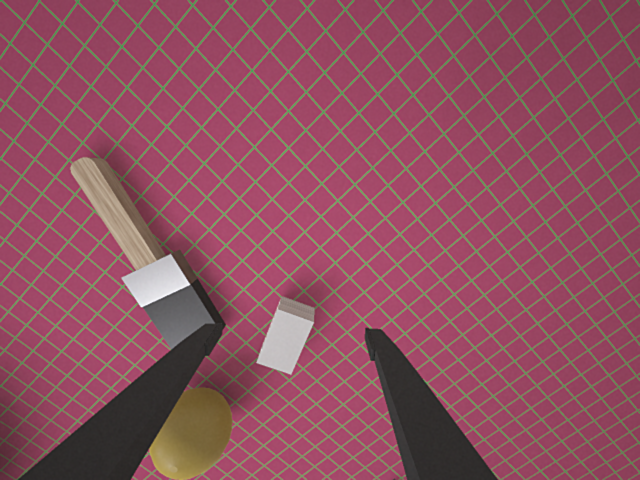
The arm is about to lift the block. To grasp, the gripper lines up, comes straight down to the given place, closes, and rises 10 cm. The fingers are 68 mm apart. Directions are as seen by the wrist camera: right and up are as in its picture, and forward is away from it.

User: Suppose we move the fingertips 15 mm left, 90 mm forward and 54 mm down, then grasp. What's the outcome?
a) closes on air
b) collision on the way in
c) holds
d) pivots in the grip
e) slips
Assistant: e

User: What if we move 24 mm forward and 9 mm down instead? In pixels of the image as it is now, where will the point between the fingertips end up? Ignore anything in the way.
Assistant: [297, 331]

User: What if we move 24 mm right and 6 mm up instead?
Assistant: [344, 317]
